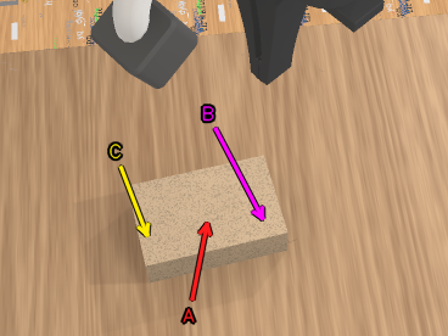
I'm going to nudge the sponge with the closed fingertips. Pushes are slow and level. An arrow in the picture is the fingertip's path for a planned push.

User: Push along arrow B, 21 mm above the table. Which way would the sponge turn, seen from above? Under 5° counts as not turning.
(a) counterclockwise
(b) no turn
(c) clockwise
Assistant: c
